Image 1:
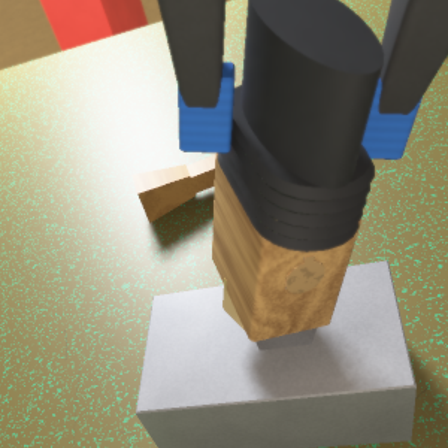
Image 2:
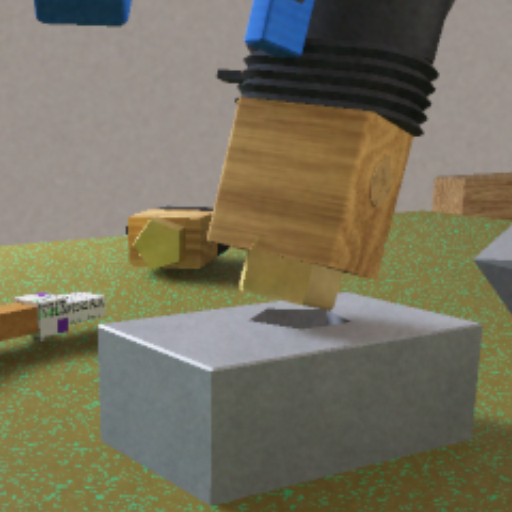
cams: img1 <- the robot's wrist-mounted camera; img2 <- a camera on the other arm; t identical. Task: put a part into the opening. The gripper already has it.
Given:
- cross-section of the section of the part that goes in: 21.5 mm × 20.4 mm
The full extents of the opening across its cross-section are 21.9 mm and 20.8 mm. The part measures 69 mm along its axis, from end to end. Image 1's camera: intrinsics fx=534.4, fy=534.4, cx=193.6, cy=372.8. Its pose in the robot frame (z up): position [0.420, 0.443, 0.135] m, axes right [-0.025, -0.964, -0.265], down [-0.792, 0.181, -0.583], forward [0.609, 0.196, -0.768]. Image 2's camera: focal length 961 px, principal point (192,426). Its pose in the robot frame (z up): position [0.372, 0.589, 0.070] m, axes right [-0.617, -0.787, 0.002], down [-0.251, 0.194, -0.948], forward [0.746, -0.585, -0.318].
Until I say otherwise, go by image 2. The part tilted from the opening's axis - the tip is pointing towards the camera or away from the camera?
towards

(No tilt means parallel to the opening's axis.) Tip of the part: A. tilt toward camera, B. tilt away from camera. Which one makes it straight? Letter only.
B

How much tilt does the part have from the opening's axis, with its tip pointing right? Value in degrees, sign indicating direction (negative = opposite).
-12

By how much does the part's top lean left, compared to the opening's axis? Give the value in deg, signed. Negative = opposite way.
-12

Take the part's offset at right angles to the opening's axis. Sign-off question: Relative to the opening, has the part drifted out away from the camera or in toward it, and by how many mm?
In toward the camera, 2.6 mm

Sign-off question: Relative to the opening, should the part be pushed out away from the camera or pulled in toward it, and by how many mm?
Out away from the camera, 2.6 mm

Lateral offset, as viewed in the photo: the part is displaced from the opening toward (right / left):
Left

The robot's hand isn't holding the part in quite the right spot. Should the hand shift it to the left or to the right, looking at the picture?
It should shift it to the right.

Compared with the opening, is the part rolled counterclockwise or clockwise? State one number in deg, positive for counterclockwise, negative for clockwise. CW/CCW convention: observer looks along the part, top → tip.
+20
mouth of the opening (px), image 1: (284,320)
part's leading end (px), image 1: (264,311)
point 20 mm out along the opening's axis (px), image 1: (272,266)
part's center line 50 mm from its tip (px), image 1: (292,132)
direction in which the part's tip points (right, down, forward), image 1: [0.00, 0.59, 0.81]
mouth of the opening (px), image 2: (298,317)
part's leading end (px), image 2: (281,299)
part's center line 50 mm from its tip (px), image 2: (340,58)
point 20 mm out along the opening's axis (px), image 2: (302,223)
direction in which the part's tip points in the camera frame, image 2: [-0.22, 0.96, 0.17]
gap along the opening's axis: 4.3 mm
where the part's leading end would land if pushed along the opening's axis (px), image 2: (280,319)
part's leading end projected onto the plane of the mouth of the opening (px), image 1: (267,321)

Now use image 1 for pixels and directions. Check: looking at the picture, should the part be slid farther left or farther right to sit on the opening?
Farther right

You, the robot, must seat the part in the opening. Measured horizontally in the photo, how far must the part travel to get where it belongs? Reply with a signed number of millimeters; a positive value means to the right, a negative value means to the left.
+4.5 mm
